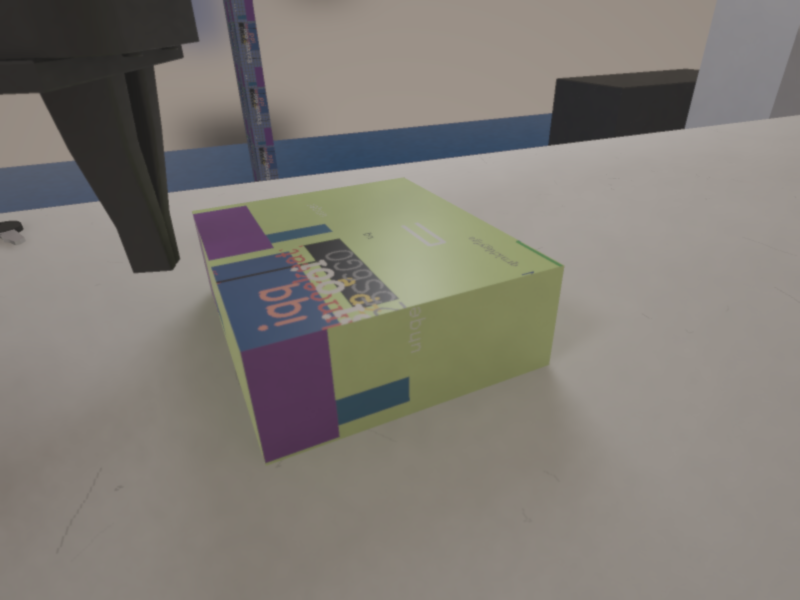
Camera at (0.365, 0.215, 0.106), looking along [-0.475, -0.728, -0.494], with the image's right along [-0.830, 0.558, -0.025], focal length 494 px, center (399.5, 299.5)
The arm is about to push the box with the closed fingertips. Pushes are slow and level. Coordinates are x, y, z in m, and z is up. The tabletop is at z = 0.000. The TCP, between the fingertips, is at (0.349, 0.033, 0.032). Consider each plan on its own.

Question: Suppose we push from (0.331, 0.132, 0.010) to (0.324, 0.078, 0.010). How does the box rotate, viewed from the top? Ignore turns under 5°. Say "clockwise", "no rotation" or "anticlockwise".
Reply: clockwise

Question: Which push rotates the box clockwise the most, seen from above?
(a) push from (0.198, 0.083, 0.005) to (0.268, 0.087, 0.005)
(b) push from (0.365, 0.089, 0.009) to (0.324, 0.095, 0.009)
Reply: (a)

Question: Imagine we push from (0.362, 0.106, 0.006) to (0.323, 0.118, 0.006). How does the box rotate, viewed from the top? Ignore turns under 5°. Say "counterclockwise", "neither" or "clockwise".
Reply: counterclockwise
